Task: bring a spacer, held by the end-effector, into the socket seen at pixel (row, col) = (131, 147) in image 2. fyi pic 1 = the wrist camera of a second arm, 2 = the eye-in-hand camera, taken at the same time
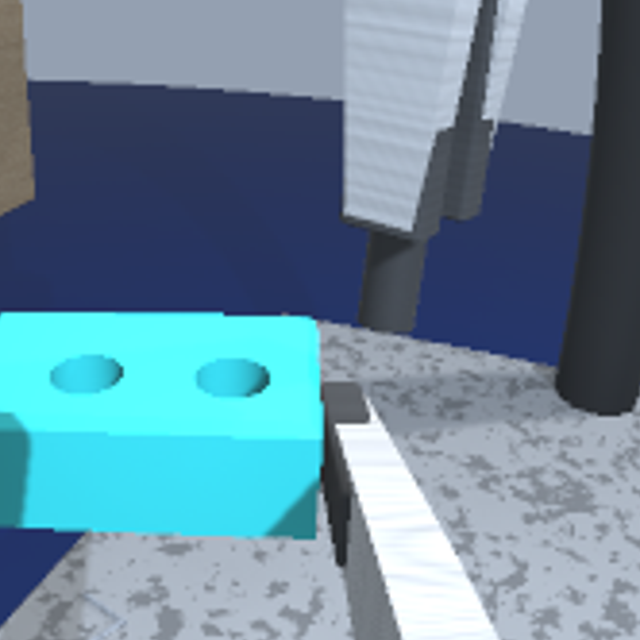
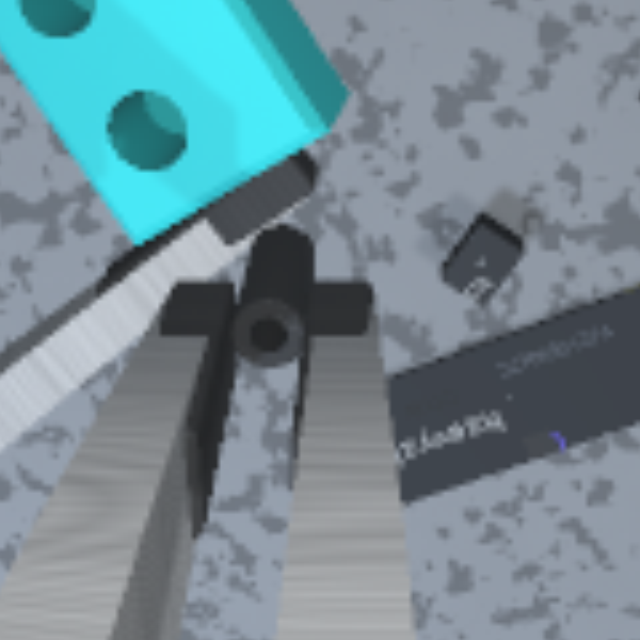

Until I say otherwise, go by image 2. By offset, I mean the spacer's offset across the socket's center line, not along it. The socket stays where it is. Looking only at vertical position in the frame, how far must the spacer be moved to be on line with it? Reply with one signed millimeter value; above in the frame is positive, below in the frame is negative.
+17 mm
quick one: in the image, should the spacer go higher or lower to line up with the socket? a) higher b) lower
a
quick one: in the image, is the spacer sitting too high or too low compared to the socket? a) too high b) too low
b
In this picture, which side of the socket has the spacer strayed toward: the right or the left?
It has strayed toward the right.
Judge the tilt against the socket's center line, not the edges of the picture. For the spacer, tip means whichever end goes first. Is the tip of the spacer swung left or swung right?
It's swung left.
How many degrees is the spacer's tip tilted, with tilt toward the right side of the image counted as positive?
-8°
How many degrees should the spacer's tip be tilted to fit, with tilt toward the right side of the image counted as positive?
8°
